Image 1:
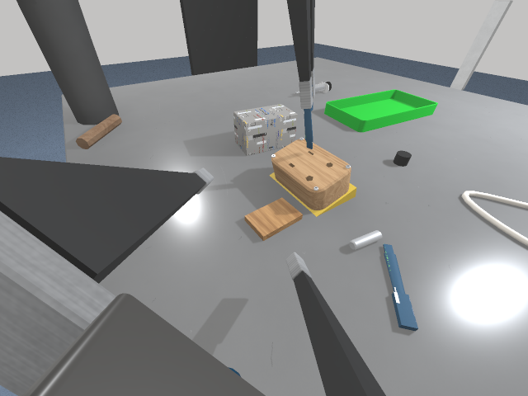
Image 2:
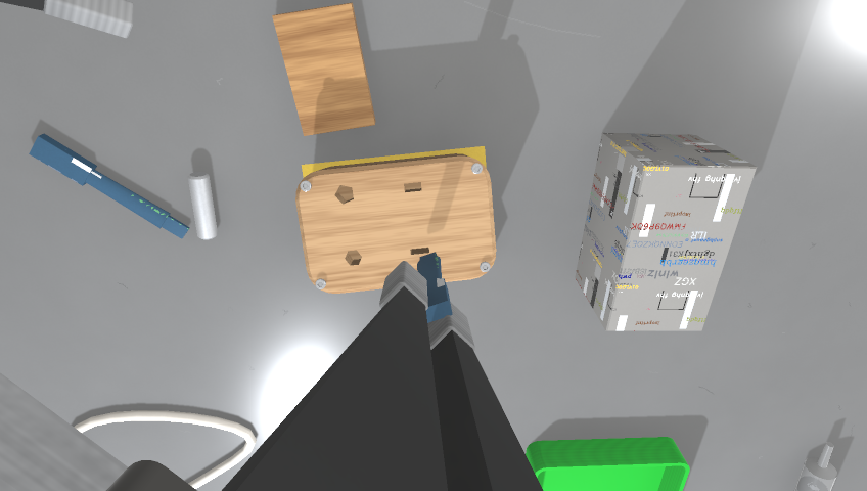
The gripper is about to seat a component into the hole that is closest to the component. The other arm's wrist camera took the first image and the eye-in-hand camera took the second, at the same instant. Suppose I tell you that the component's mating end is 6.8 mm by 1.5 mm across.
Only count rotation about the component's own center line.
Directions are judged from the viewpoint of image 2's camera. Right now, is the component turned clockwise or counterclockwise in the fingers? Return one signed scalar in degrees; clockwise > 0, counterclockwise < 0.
27.6
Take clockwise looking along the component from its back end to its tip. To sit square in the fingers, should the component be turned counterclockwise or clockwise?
Counterclockwise
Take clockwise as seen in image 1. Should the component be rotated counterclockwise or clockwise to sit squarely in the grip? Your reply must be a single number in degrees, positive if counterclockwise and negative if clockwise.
27.6
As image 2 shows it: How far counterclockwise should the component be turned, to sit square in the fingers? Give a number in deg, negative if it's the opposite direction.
27.6
